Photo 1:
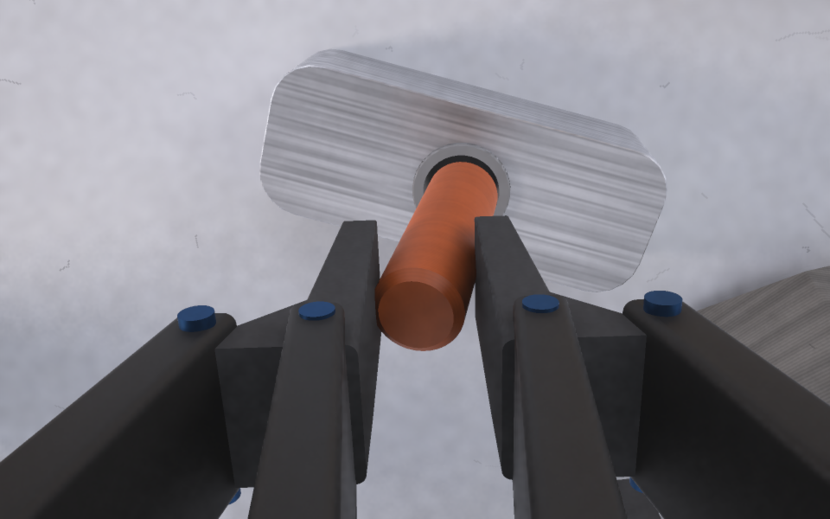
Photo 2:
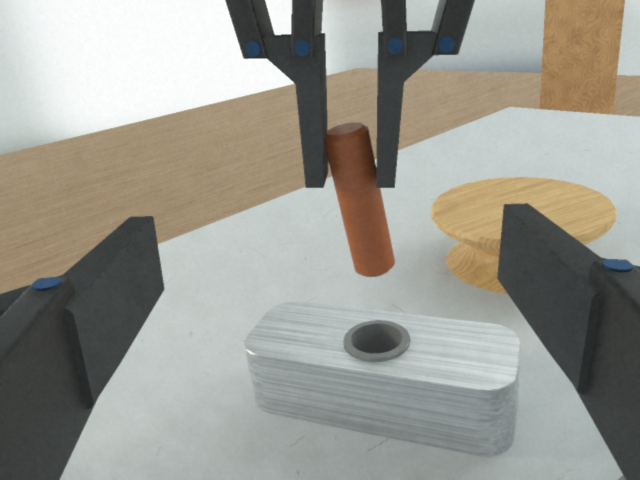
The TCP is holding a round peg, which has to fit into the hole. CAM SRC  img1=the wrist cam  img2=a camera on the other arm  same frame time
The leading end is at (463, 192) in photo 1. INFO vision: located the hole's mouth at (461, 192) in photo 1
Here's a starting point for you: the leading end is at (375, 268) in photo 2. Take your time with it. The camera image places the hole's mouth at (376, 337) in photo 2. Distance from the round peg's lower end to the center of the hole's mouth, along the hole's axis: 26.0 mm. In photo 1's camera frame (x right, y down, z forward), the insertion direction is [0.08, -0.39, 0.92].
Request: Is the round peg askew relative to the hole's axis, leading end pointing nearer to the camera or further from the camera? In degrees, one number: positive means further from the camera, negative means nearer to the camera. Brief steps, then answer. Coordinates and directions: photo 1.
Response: If it were straight, the round peg would be seen about 18° from end-on
It's seen about 22° from end-on
Its tail end leans 22 - 18 = 4° further from the camera, so its leading end points nearer to the camera
=> -4
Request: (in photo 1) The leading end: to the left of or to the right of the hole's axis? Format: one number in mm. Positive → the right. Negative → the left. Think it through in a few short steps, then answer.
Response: Leading end at (463, 192), hole at (461, 192)
Gap along the axis ≈ 26.0 mm
Pushed straight in, it lands at (465, 161)
Its miss has a component of 2.4 px to the right
Scale that way ≈ 3.83 px/mm
Offset = 2.4 / 3.83 = 0.6 mm
=> +0.6
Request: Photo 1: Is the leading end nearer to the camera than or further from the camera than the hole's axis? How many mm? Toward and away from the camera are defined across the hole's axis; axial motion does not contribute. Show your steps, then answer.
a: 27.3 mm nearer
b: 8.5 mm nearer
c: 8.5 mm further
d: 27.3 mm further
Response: Photo 1: leading end at (463, 192), hole at (461, 192)
Photo 2: leading end at (375, 268), hole at (376, 337)
Let g be the gap along the axis, d the offset away from photo 1's camera, and s the offset to the right in photo 1
s ≈ 0.6 mm
In photo 1 it looks 0.0 mm out along the axis: 0.31 g + 0.95 d = 0.0
In photo 2 it looks 26.2 mm out along the axis: 0.82 g - 0.56 d - 0.08 s = 26.2
Solving: g = 26.2 mm, d = -8.5 mm
=> b
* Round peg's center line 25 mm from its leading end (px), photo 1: (445, 237)
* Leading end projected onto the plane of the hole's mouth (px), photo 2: (379, 325)
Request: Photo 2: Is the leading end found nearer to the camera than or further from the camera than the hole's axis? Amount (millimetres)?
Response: Further, 8.4 mm
